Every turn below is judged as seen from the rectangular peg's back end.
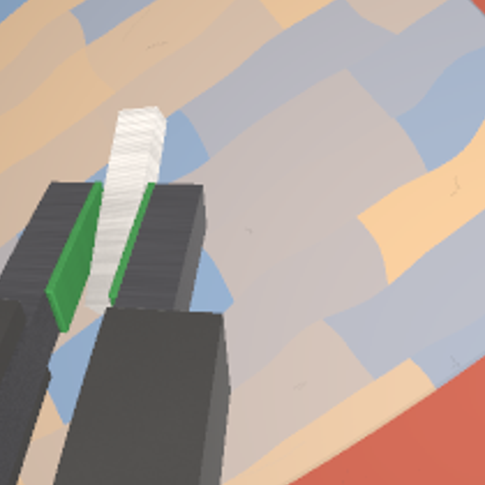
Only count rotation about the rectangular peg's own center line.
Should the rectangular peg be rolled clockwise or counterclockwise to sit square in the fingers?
Clockwise
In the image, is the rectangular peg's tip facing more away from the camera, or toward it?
Away
